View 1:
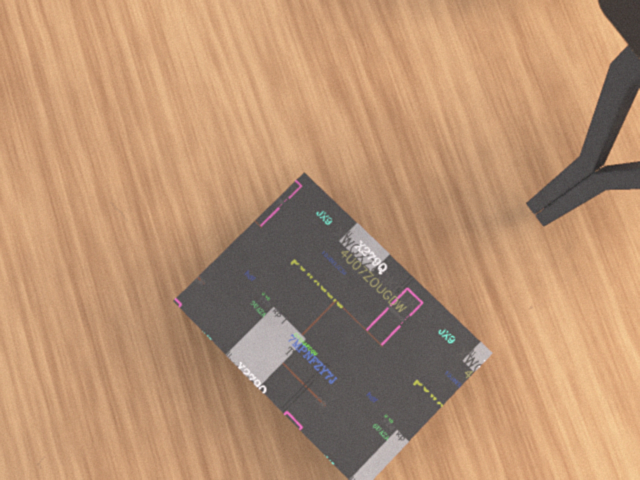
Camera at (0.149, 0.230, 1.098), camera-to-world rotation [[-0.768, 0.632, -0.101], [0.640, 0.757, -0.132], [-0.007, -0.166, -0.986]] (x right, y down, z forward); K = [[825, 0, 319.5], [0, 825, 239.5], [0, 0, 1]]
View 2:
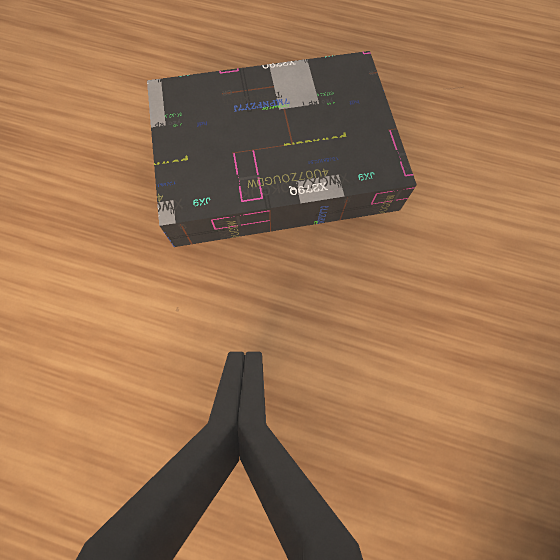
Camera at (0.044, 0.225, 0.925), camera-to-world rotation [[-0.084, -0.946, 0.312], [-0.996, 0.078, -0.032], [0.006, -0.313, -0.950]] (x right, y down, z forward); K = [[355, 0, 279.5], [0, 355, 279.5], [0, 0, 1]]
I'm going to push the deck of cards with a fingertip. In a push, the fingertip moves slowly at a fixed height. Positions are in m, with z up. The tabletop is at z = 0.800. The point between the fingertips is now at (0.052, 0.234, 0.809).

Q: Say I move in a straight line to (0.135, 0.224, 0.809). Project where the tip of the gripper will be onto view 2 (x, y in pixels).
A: (260, 149)

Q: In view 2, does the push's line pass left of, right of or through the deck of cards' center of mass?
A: Left of it

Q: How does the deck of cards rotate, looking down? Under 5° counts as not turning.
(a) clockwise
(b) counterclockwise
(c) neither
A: a
